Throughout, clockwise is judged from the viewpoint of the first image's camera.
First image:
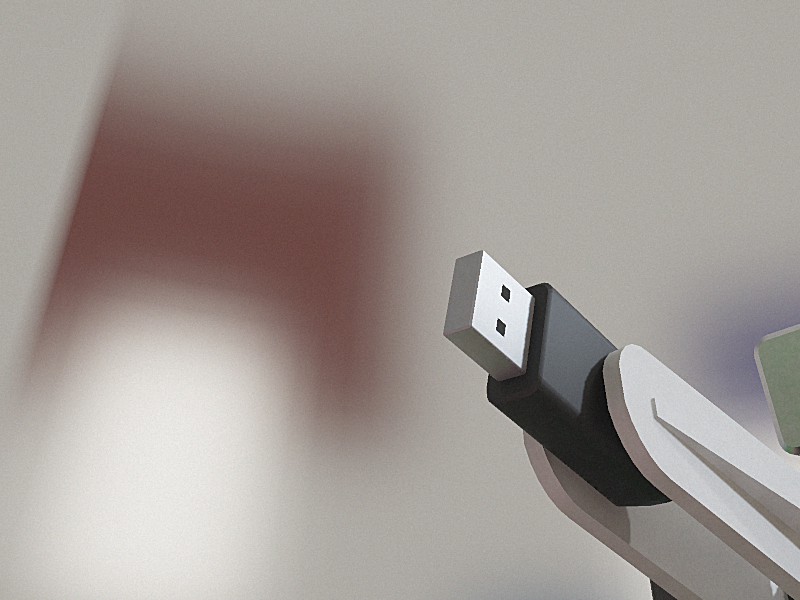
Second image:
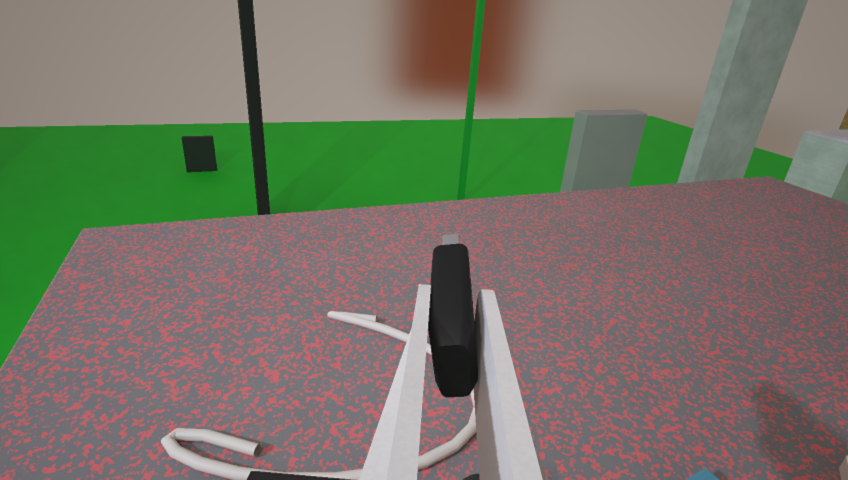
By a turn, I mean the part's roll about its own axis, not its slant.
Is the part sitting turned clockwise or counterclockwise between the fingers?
clockwise
